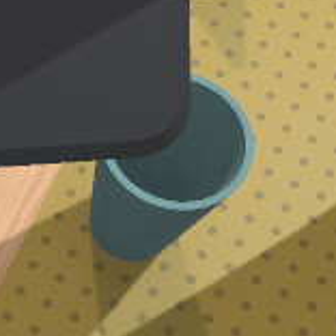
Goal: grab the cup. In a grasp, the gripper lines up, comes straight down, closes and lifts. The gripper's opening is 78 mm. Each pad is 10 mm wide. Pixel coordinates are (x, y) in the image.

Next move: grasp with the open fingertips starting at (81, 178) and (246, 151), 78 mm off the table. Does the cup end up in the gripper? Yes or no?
Yes
